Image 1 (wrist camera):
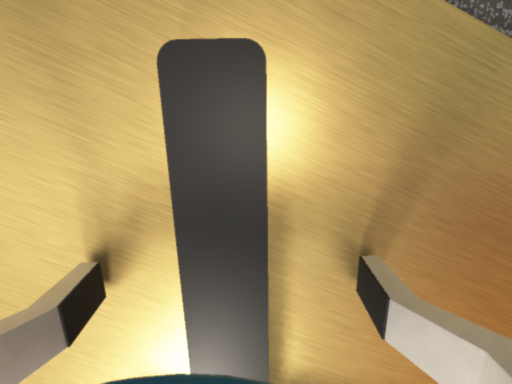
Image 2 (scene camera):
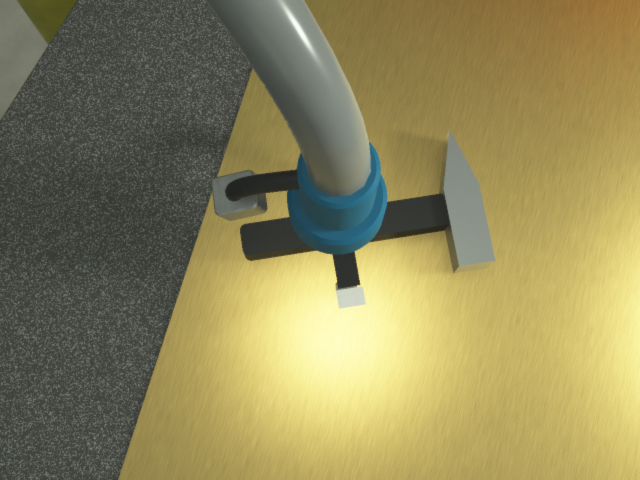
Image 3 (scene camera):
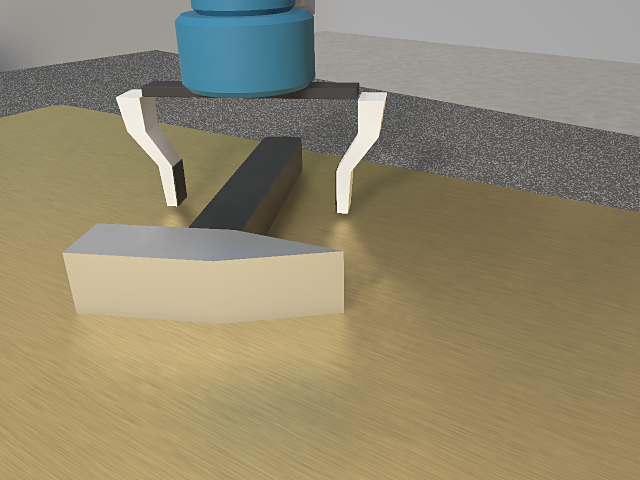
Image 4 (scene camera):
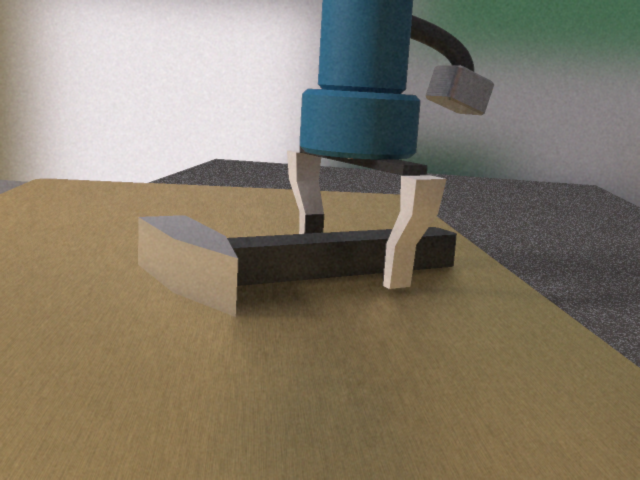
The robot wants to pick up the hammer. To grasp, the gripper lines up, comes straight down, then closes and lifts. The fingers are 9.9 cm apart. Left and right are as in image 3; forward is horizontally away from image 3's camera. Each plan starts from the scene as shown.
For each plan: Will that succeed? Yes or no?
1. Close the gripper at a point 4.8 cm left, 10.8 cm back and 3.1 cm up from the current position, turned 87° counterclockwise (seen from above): No
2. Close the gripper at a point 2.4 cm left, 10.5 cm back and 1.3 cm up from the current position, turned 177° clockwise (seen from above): No
